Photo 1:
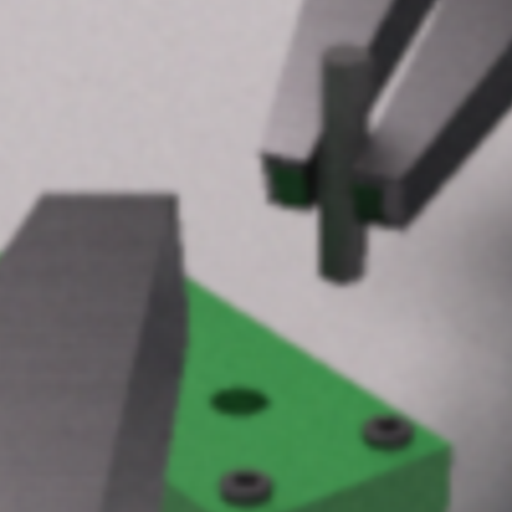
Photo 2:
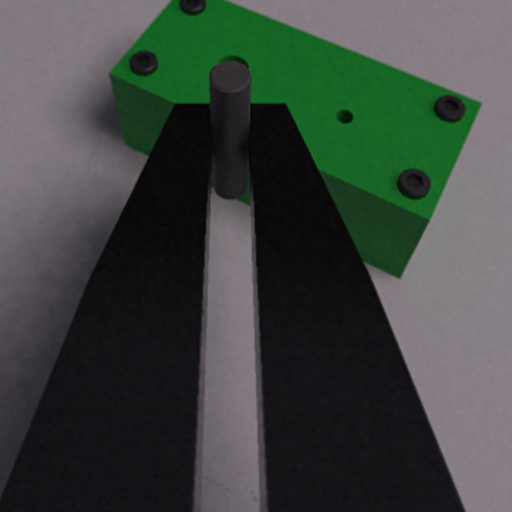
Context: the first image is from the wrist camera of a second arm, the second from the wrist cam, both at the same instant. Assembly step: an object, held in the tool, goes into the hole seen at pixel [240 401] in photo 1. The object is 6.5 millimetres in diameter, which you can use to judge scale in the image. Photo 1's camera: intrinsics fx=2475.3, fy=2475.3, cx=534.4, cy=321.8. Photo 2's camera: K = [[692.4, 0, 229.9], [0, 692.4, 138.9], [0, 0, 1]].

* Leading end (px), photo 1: (341, 275)
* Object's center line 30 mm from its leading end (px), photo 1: (346, 64)
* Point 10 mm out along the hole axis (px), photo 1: (241, 328)
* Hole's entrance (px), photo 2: (232, 68)
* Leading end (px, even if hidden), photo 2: (230, 186)
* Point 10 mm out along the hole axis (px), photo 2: (232, 36)
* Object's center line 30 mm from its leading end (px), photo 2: (230, 81)
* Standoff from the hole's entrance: 2.7 mm
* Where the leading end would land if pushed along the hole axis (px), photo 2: (230, 193)
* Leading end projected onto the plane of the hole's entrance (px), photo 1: (341, 293)
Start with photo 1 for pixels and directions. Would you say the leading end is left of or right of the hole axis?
Right
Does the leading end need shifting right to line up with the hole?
No
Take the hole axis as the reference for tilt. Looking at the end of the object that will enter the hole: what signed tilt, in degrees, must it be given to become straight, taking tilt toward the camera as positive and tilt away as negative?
2°
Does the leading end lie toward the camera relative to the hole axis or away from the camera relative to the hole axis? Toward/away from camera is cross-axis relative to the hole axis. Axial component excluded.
Away
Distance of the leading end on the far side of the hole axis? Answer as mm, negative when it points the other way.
29.0
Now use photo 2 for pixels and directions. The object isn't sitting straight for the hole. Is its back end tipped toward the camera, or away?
Away
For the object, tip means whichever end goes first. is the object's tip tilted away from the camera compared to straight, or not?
no
